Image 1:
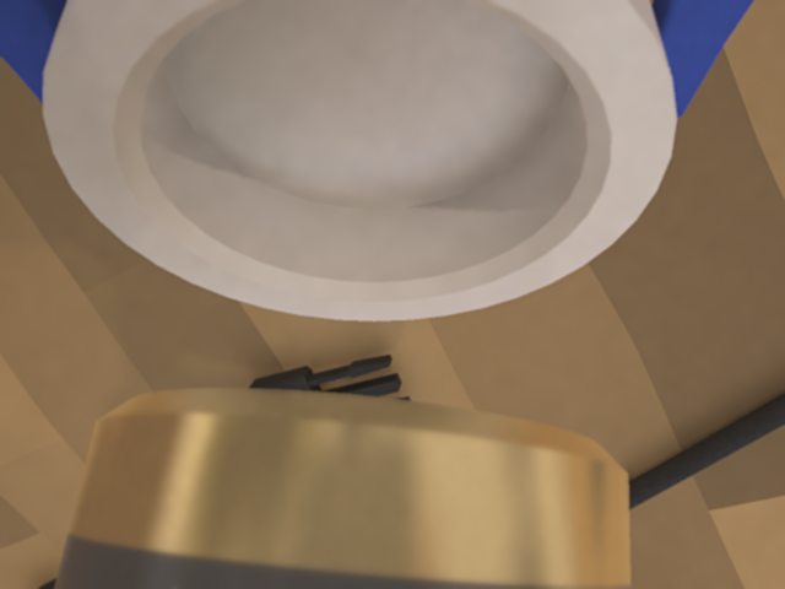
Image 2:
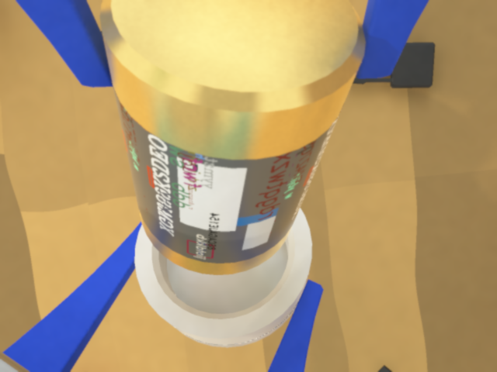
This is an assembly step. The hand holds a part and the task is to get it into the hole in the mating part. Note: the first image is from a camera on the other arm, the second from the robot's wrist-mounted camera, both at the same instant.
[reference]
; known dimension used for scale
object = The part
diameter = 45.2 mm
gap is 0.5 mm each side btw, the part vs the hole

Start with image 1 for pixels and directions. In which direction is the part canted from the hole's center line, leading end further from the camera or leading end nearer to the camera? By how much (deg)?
10° nearer
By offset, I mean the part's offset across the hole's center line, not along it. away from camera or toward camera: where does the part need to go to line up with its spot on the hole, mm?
toward camera, 3 mm
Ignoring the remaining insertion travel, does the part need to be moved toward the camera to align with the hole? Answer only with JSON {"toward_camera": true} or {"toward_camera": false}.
{"toward_camera": true}
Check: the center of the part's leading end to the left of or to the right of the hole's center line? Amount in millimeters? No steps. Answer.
1 mm right
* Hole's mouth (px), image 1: (367, 189)
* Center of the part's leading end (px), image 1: (367, 436)
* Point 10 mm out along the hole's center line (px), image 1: (365, 269)
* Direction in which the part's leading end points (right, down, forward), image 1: [0.09, -0.94, 0.33]
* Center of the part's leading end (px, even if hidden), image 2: (218, 205)
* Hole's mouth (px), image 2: (223, 245)
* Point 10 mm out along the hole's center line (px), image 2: (219, 234)
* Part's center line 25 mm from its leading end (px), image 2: (223, 154)
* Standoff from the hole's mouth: 26 mm
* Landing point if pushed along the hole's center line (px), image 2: (227, 236)
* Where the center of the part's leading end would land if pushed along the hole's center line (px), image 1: (372, 208)
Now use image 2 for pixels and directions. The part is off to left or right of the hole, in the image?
Right
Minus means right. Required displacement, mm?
2 mm
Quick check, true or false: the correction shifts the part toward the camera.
True
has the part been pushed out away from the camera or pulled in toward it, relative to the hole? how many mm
pushed out away from the camera, 3 mm
